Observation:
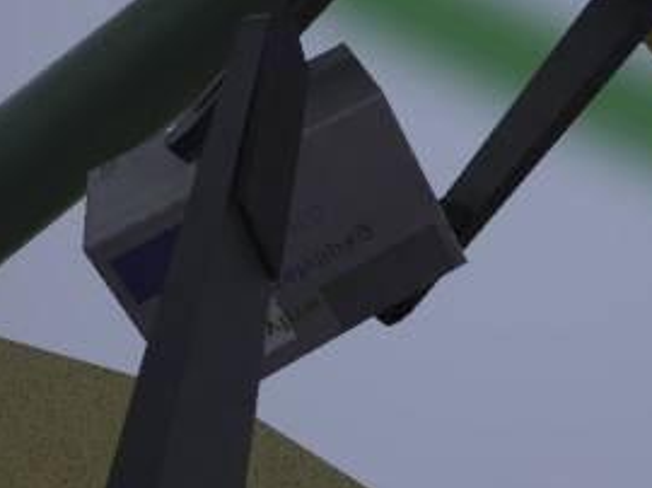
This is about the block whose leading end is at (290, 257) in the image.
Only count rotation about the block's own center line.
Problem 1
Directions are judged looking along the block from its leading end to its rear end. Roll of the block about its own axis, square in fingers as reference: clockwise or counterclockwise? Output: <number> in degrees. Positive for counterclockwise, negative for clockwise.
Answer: -19
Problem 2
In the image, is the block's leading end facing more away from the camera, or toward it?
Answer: Toward
